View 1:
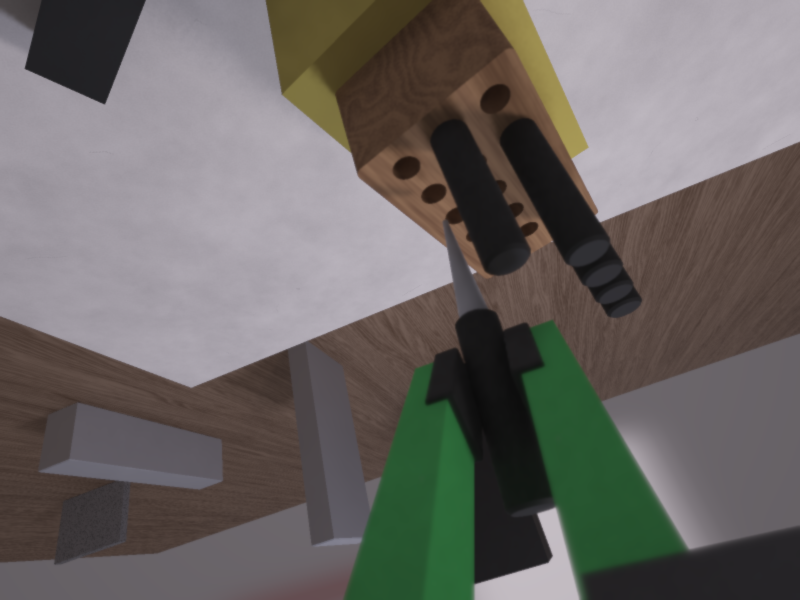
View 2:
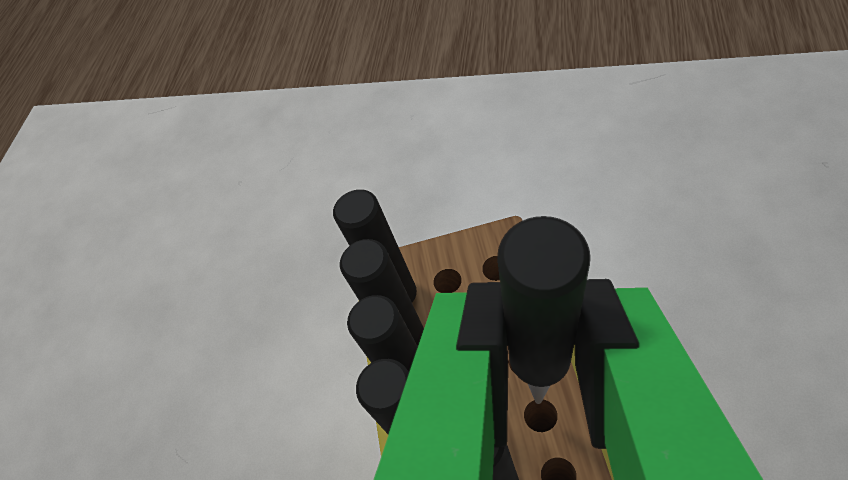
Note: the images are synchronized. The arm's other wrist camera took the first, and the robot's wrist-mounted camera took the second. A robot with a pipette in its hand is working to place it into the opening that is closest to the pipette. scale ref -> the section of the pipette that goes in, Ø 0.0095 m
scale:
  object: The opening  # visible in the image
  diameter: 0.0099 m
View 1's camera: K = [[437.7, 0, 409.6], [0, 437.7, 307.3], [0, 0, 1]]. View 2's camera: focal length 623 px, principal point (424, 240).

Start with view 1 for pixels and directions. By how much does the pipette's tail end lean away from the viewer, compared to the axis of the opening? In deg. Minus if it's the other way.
-5

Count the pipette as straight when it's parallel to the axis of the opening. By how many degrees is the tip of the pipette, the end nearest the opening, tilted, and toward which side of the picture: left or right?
3° to the right

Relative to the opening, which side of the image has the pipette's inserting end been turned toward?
Right
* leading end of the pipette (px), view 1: (445, 221)
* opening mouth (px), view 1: (433, 193)
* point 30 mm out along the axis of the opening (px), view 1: (458, 255)
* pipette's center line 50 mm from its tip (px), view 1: (482, 340)
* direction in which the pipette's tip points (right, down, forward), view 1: [-0.17, -0.80, 0.58]
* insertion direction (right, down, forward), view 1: [-0.25, -0.82, 0.51]
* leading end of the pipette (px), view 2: (538, 400)
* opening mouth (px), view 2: (540, 415)
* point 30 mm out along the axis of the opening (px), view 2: (535, 380)
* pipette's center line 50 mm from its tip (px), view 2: (540, 347)
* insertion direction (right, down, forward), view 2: [0.20, 0.53, 0.83]
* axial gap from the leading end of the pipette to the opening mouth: 14 mm
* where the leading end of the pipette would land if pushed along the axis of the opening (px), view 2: (540, 415)
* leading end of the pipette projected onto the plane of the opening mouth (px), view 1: (433, 193)
